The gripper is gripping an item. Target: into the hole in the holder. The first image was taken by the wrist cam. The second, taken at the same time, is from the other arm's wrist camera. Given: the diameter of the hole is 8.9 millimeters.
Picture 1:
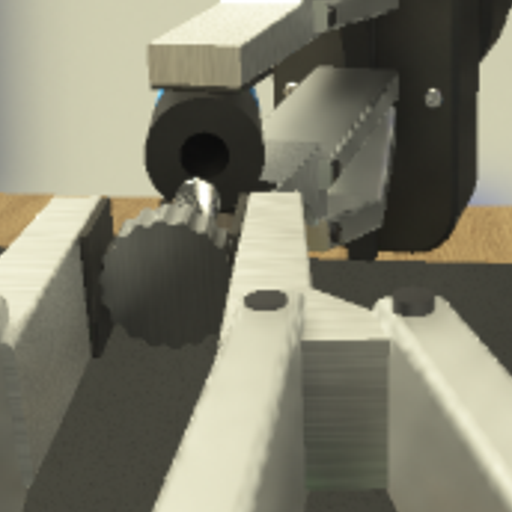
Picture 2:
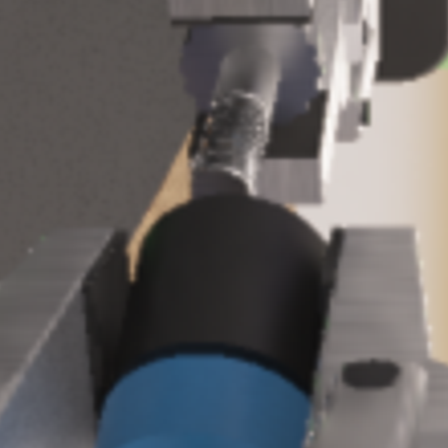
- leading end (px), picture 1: [197, 200]
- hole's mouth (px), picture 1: [204, 156]
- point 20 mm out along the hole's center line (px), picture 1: [202, 191]
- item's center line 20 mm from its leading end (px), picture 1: [182, 243]
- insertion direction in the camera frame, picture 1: [-0.04, -0.30, 0.95]
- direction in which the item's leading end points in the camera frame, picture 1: [0.05, -0.30, 0.95]
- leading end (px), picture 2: [221, 195]
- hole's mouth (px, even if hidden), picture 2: [236, 271]
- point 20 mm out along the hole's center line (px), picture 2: [253, 159]
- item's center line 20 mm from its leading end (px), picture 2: [241, 107]
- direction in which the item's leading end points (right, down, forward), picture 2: [-0.05, 0.56, -0.83]
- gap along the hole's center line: 1.46 cm
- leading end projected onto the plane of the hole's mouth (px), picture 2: [206, 279]
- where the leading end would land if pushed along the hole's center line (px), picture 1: [199, 174]

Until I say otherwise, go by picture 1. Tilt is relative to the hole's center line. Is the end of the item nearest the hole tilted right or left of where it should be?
right

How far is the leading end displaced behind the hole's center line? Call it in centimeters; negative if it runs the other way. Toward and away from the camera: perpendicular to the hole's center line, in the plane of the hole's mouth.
0.35
